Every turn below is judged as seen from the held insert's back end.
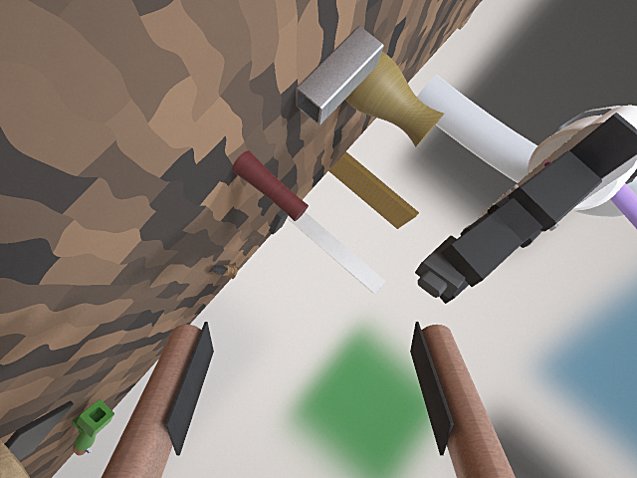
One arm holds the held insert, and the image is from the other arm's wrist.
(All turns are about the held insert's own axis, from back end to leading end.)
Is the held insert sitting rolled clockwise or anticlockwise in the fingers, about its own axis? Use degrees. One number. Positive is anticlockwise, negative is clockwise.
-13
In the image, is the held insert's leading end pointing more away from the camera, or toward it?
toward
